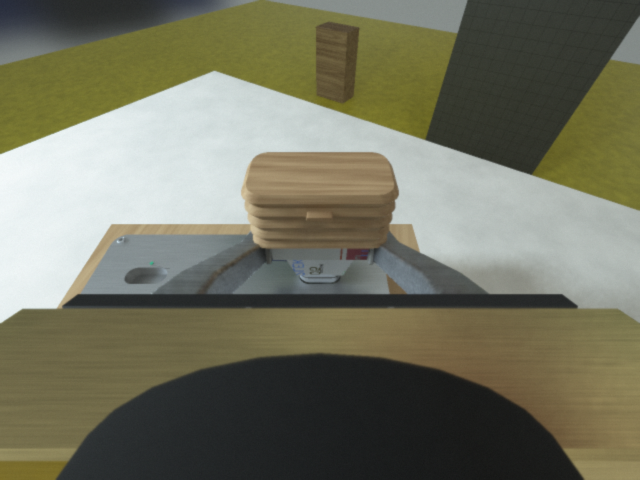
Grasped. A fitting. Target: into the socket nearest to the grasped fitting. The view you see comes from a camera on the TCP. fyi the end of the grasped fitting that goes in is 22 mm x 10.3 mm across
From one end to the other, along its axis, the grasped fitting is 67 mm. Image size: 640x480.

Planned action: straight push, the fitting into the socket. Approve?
Yes. It's lined up and straight, so push it straight in.
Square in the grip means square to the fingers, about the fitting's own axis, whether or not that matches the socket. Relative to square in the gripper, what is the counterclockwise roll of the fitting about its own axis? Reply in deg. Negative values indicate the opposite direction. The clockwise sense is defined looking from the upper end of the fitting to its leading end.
0
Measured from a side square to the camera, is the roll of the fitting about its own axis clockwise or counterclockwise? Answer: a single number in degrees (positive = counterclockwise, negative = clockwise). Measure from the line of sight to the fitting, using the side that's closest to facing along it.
0
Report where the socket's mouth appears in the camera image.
[320, 275]
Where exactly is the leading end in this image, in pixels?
[320, 274]
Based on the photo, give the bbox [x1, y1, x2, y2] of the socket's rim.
[299, 267, 340, 284]
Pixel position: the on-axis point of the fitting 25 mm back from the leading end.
[320, 245]
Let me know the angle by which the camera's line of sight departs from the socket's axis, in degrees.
34
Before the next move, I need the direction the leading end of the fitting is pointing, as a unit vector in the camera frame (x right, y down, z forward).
[0.00, 0.65, 0.76]
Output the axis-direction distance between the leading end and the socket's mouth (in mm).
1.1
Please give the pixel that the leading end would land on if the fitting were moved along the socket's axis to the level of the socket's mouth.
[320, 275]
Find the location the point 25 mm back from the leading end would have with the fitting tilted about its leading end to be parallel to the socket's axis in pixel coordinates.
[319, 244]
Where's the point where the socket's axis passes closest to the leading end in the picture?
[320, 274]
